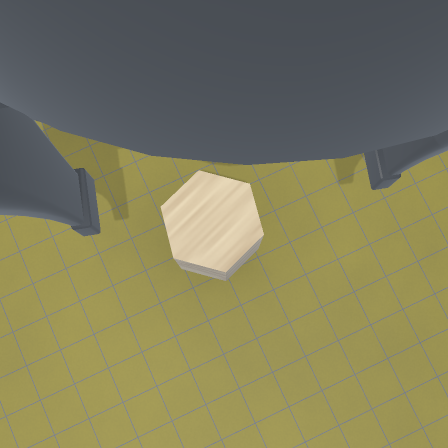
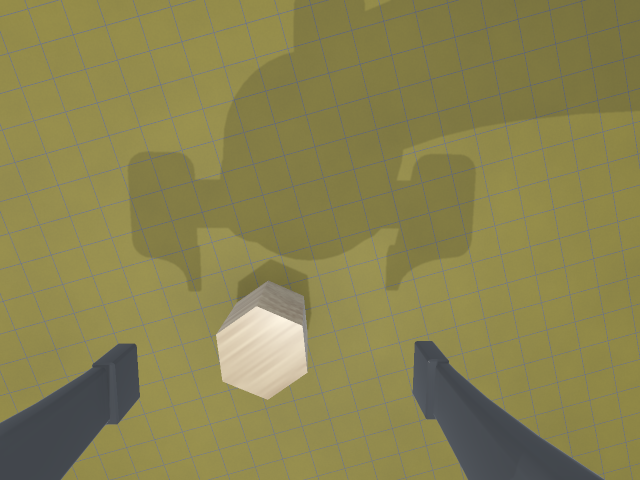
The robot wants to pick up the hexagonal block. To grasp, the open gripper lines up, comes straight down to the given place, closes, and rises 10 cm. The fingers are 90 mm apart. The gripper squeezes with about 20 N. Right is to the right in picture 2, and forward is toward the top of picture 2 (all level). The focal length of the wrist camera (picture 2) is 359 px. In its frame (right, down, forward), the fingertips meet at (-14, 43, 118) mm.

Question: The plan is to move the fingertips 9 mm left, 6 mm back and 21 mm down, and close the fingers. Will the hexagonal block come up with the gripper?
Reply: No.

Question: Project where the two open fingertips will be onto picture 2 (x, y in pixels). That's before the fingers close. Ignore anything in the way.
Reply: (142, 359) and (375, 357)
